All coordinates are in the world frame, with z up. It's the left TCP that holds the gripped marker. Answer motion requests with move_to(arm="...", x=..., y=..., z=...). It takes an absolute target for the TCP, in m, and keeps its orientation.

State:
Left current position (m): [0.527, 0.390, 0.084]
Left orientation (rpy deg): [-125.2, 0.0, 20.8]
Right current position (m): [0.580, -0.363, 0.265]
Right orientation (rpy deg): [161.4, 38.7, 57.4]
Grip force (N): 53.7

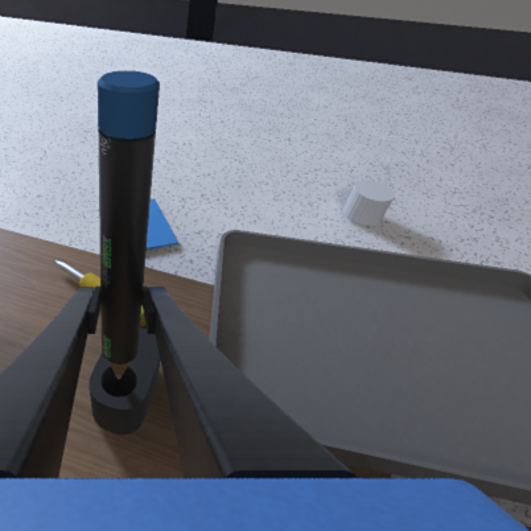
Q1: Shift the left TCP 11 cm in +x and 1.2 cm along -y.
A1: move_to(arm="left", x=0.637, y=0.378, z=0.084)
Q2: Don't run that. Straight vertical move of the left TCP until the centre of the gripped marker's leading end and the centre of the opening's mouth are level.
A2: move_to(arm="left", x=0.527, y=0.390, z=0.083)
